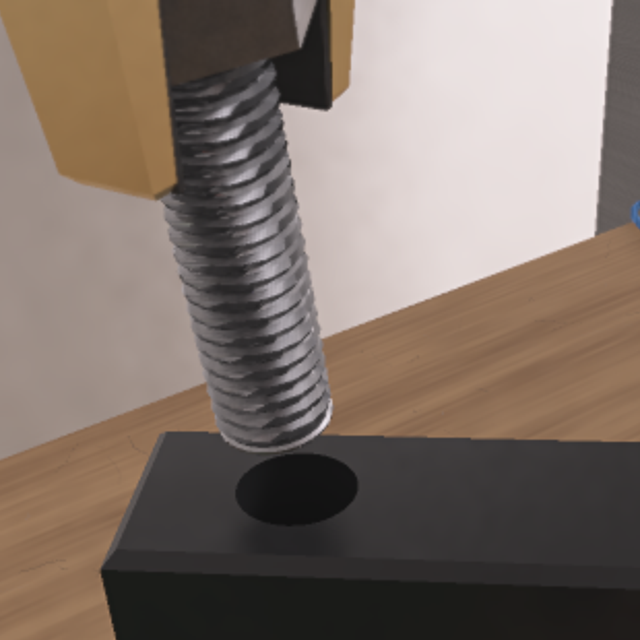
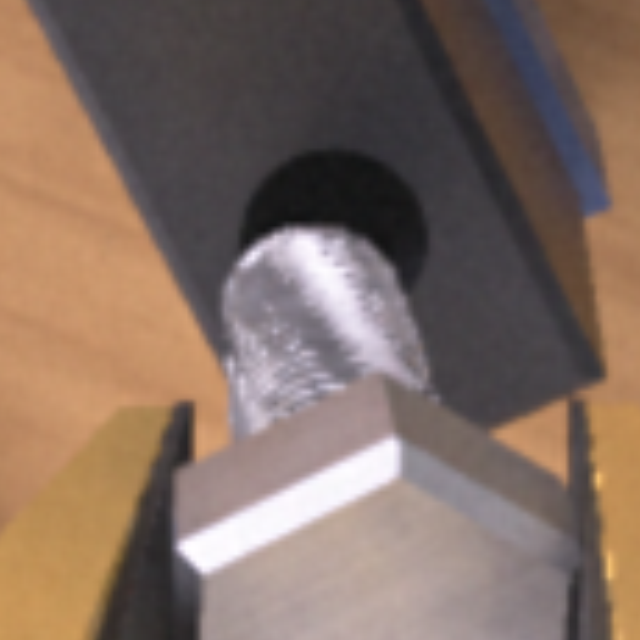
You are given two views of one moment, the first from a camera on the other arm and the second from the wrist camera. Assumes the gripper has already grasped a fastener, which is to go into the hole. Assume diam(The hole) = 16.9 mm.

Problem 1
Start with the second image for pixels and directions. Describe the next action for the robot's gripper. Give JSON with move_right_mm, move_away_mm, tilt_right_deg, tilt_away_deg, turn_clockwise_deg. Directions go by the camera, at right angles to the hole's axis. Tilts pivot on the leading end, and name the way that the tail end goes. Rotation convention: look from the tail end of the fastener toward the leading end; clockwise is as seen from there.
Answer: {"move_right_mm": 0.6, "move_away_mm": -3.6, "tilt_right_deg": -7, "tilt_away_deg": 1, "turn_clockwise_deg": 0}
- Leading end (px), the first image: (275, 419)
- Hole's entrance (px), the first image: (296, 488)
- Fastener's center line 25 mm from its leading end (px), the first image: (241, 259)
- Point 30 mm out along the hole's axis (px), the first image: (277, 289)
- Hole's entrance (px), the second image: (334, 239)
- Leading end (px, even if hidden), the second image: (313, 310)
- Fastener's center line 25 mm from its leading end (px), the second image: (333, 418)
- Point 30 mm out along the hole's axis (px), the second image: (312, 355)
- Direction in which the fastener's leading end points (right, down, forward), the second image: [-0.15, -0.21, 0.97]
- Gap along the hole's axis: 9 mm
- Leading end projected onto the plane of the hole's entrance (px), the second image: (320, 276)
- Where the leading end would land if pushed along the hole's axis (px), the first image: (281, 476)
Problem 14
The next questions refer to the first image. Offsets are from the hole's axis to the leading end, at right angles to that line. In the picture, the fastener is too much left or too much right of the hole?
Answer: Too much left
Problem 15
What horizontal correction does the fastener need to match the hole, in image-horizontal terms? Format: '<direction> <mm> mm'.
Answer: right 2 mm
